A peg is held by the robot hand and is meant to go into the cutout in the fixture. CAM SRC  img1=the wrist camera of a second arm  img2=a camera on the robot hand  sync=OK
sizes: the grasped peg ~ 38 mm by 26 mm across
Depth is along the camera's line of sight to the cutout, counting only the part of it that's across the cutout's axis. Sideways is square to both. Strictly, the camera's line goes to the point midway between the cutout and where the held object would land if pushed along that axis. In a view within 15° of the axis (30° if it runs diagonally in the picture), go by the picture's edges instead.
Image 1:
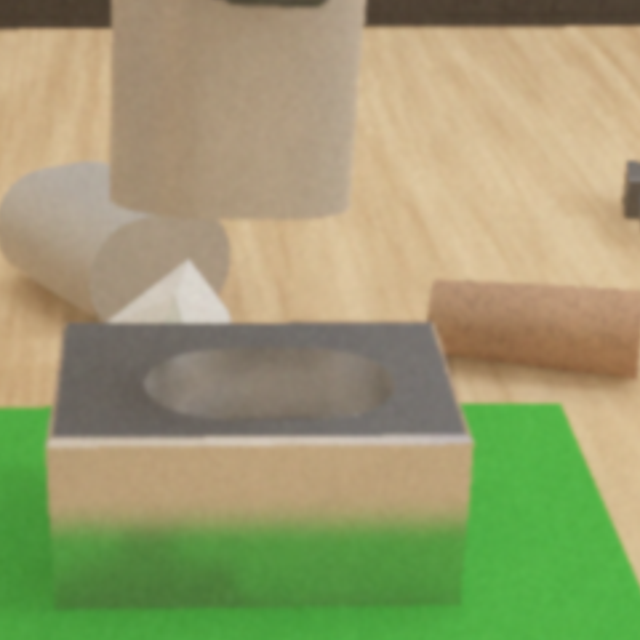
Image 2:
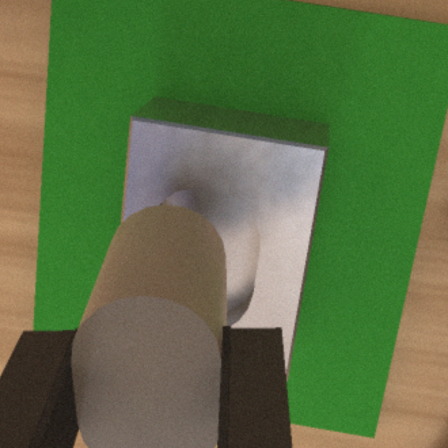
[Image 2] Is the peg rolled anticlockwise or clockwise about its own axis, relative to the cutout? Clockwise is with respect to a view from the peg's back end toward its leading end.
anticlockwise

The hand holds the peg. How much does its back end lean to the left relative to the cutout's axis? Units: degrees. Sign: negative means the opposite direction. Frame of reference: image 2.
-6.9

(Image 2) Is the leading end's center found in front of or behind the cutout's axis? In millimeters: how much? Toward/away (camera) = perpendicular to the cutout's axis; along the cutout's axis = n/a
in front, 5.7 mm

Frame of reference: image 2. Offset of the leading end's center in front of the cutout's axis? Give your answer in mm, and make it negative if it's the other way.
5.7

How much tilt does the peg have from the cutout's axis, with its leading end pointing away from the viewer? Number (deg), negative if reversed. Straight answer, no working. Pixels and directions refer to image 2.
-0.7

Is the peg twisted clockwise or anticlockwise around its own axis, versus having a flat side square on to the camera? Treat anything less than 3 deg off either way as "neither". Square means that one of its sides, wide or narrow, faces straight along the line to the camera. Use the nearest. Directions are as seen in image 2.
anticlockwise

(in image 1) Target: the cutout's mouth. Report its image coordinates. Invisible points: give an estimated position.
(270, 382)

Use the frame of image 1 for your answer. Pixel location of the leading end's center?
(230, 201)

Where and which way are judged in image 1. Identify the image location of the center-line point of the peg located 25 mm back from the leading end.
(237, 34)

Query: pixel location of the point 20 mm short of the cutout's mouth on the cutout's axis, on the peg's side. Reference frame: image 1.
(271, 267)

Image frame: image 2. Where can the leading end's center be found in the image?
(169, 283)

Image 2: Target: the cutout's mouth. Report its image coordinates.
(200, 262)

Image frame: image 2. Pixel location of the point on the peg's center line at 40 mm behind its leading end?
(150, 380)

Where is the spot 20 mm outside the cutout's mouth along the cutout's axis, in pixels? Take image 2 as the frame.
(188, 292)

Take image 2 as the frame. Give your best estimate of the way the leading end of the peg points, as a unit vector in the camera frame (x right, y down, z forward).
[-0.01, -0.38, 0.92]

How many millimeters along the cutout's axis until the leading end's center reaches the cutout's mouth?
31.9 mm

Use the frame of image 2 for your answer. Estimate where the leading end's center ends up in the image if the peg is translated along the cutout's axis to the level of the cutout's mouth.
(192, 237)

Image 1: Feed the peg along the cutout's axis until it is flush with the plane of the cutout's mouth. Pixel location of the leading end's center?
(229, 390)

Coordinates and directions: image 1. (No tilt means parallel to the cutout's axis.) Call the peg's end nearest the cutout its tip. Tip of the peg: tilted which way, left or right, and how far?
2.3° to the left
